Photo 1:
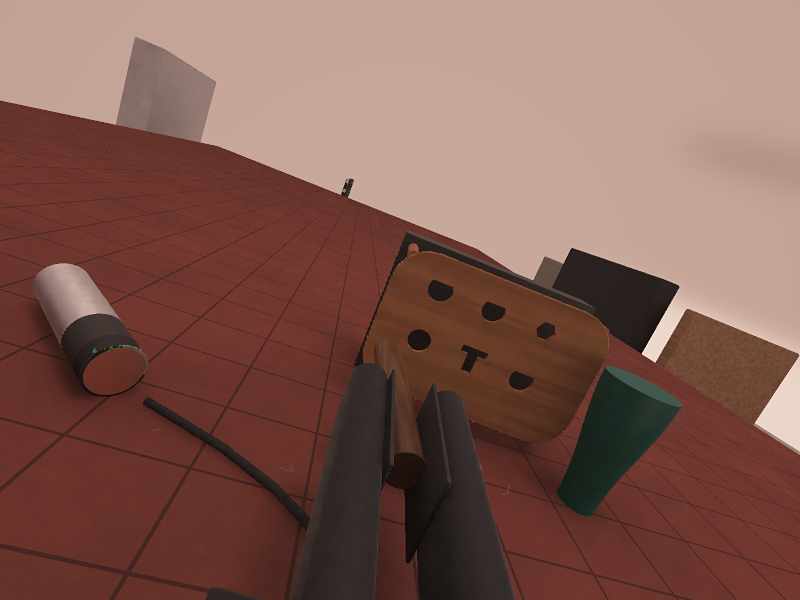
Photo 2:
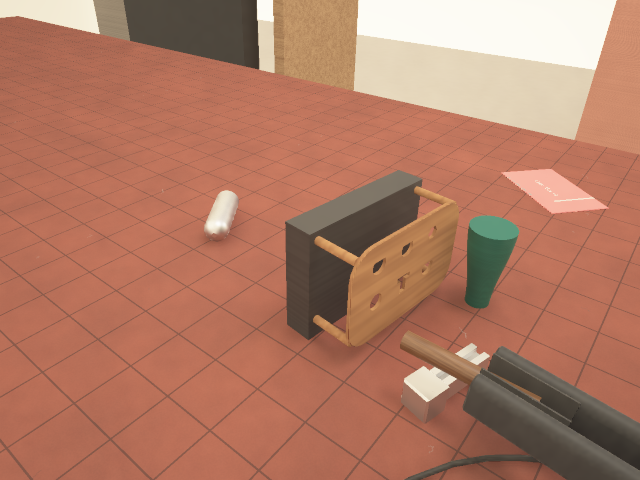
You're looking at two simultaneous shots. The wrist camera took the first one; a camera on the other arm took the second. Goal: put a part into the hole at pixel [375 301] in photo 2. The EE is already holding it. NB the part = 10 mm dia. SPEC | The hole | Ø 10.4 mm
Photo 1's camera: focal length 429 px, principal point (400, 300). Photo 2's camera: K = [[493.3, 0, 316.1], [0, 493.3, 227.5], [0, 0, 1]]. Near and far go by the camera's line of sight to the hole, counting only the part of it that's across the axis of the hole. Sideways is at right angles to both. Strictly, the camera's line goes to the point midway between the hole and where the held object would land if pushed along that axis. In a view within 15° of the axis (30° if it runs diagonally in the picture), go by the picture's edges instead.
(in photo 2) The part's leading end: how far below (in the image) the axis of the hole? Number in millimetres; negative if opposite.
8.9

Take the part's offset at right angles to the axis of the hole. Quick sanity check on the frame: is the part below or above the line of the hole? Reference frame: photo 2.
Below

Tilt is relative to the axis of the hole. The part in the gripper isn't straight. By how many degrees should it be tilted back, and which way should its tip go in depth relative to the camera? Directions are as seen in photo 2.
6.8°, tip away from the camera

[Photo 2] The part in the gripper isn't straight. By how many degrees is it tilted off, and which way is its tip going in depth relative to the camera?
6.8°, tip toward the camera

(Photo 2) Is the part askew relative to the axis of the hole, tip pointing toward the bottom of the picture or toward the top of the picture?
Down

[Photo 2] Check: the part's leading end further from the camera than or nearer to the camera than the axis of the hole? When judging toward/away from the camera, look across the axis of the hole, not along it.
Nearer

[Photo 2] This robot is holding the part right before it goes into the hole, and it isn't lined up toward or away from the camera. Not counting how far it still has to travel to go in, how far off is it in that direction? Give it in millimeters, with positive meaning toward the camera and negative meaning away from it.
+10.0 mm
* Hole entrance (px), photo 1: (419, 340)
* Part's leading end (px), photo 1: (387, 351)
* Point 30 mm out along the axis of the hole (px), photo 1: (419, 367)
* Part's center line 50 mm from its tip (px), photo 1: (398, 432)
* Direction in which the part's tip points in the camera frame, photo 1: [-0.09, -0.30, 0.95]
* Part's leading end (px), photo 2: (404, 339)
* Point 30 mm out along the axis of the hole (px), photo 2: (421, 329)
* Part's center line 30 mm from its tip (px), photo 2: (461, 369)
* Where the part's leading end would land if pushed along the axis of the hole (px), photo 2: (360, 311)
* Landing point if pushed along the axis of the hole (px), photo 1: (391, 327)
